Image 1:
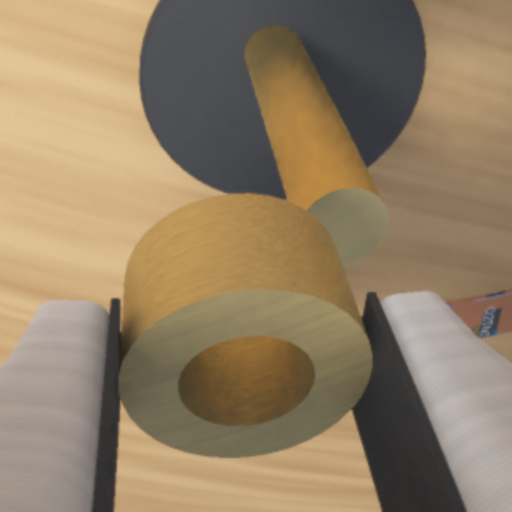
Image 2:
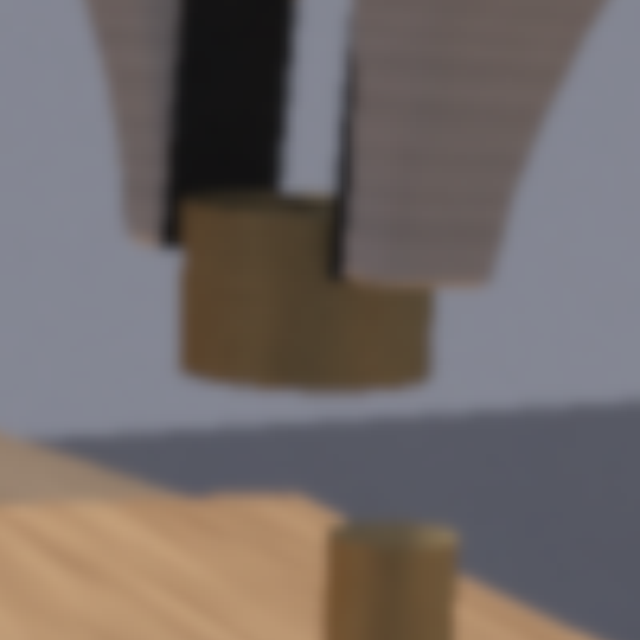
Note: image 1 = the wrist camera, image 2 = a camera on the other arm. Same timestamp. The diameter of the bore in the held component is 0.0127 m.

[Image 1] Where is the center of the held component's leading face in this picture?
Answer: (232, 281)
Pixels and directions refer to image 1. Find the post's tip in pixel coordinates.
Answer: (343, 227)
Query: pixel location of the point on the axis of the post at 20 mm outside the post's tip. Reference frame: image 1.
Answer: (383, 331)
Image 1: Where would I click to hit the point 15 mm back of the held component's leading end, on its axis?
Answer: (246, 378)
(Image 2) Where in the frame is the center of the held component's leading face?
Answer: (303, 373)
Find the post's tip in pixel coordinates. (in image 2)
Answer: (393, 534)
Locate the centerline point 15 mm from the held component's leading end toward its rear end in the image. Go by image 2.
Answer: (310, 212)
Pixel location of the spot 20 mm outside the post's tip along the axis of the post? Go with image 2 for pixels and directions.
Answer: (403, 312)
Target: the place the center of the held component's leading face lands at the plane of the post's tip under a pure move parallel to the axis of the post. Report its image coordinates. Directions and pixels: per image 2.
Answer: (298, 502)
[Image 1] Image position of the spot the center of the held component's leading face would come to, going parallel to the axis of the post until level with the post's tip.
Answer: (224, 219)
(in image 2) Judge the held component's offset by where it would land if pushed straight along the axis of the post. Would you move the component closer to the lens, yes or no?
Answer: Yes
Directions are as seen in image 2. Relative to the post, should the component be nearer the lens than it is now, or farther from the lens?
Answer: Nearer
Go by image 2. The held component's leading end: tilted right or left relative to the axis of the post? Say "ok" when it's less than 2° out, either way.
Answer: ok
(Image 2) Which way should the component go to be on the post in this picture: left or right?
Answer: right
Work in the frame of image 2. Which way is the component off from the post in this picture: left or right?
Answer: left
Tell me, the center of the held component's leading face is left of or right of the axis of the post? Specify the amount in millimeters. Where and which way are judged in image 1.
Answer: Left, 14 mm
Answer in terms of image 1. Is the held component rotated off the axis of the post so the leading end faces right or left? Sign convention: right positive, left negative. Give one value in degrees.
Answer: 0
